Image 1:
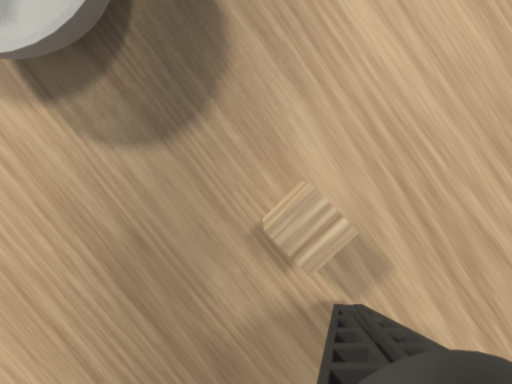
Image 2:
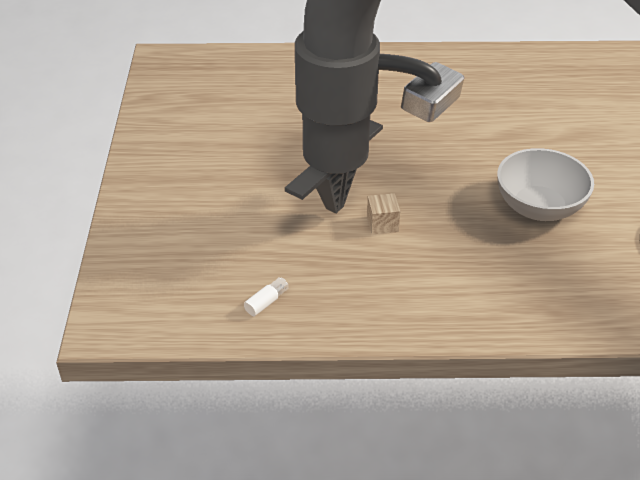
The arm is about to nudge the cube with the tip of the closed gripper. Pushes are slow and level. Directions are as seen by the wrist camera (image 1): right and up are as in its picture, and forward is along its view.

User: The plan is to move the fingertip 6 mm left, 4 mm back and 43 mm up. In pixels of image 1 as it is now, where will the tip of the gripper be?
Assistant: [338, 224]

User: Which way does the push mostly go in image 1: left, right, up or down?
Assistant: up

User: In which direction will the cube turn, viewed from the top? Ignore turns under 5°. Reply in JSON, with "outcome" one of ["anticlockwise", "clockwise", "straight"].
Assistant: {"outcome": "anticlockwise"}

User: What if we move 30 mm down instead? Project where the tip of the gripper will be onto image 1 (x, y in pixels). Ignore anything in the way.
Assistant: [348, 380]

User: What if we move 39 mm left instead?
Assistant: [264, 316]
